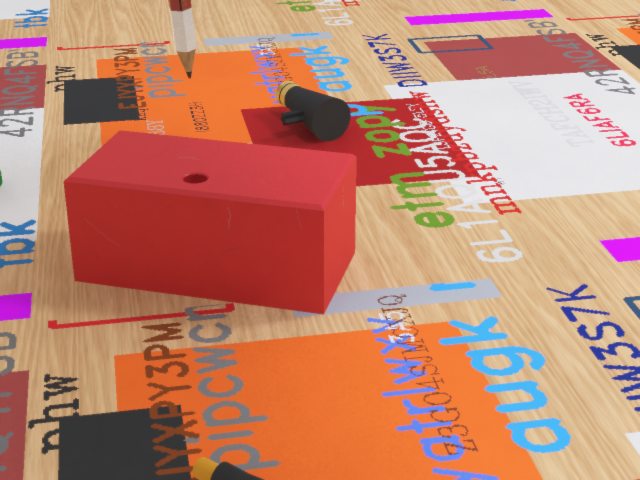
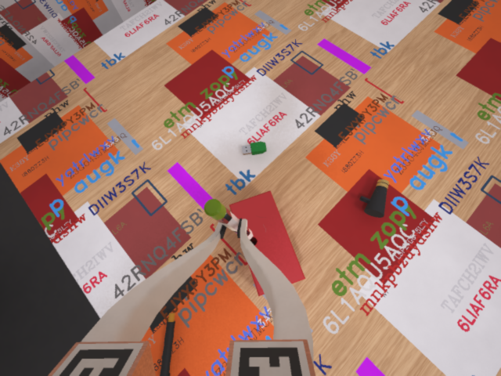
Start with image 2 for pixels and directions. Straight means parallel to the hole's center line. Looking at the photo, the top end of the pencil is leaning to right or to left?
left
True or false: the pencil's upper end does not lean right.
true
